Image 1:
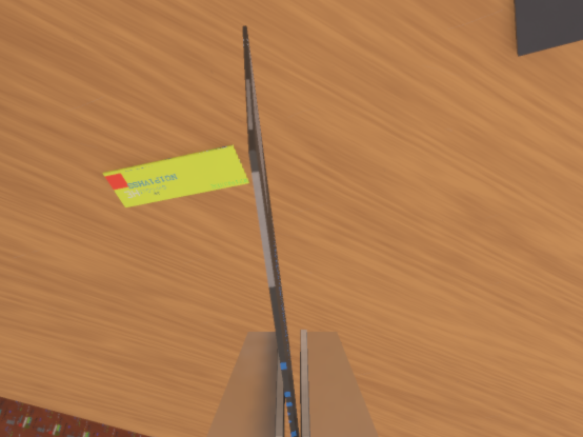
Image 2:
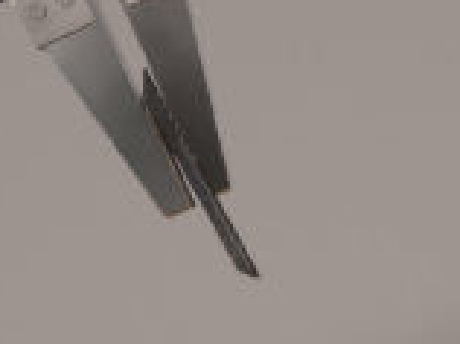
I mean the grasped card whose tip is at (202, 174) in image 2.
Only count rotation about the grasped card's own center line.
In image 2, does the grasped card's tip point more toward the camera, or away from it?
Toward

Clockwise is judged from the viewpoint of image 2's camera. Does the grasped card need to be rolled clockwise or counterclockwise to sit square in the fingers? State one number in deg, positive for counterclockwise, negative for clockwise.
-5

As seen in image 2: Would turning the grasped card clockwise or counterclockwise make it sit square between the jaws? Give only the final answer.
Clockwise
